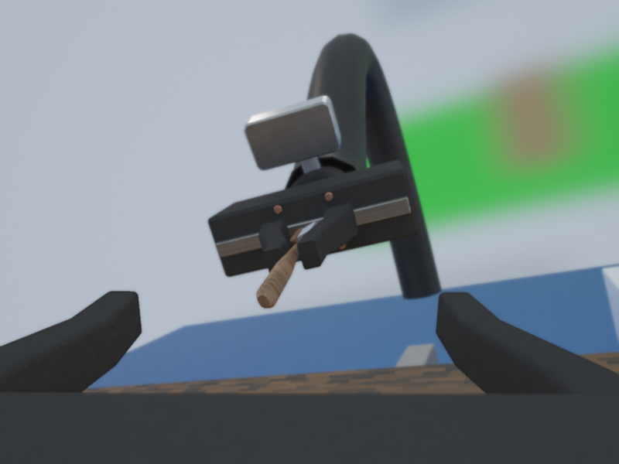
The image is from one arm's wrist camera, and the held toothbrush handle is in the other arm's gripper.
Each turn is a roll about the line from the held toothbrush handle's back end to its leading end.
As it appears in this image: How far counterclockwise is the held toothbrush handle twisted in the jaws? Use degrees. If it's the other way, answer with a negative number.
18

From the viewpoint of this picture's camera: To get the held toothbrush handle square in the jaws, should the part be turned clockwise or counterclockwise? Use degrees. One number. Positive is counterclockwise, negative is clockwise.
-18
